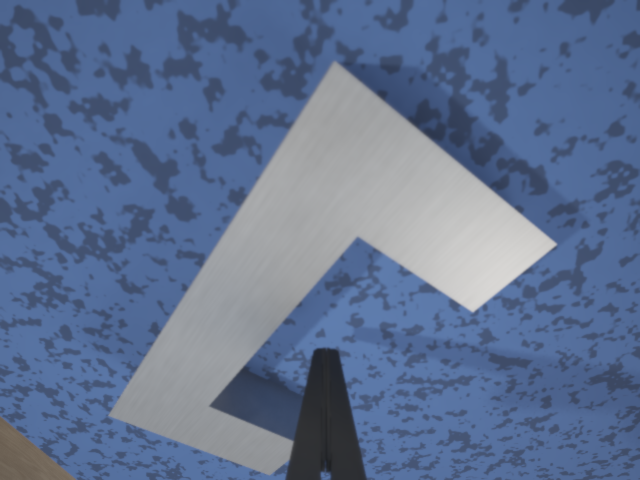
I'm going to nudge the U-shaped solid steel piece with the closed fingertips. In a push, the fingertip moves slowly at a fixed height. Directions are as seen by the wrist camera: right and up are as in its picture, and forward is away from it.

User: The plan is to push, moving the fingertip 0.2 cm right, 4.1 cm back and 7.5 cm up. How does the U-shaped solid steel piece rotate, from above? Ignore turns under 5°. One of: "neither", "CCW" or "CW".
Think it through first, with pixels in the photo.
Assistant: The push goes from (325, 353) to (338, 101).
In the photo, it goes mostly up.
The center of mass is at (272, 312). Projected to the push's height, it's at (271, 318).
The push's line passes right of the center of mass.
Pushing up, right of the center of mass, turns it counterclockwise.
Answer: CCW

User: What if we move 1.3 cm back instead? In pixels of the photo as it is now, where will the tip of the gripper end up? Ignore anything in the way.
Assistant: (326, 367)

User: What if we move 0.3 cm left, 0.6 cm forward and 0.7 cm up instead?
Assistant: (318, 328)

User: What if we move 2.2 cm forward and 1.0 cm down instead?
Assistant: (324, 359)
